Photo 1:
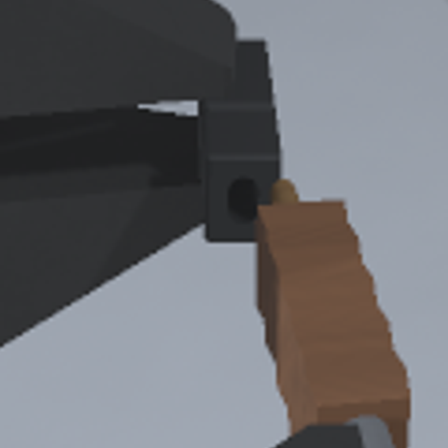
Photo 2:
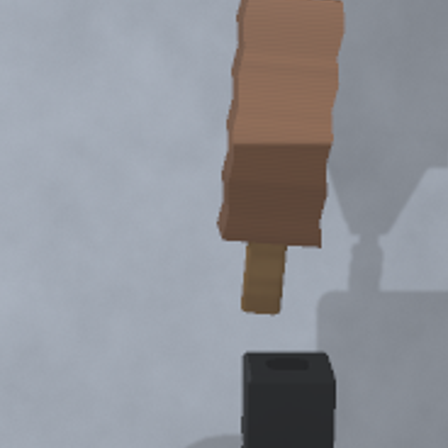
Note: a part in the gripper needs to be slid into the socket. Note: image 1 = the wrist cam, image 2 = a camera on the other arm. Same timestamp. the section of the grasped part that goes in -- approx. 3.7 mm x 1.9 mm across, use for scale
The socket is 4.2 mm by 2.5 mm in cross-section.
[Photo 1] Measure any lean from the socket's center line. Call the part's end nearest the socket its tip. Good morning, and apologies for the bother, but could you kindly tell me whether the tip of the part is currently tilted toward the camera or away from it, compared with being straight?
Toward
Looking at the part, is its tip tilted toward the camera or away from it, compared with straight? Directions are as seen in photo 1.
toward
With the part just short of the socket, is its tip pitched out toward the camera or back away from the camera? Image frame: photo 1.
Out toward the camera
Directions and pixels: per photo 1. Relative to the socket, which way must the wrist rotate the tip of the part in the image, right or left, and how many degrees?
Right, 5.8 degrees
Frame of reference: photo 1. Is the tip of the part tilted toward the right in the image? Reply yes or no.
no
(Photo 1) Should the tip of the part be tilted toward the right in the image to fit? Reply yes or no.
yes
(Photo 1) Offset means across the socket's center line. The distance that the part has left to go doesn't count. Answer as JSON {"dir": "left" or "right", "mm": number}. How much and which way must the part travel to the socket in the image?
{"dir": "left", "mm": 3}
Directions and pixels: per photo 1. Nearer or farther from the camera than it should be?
nearer
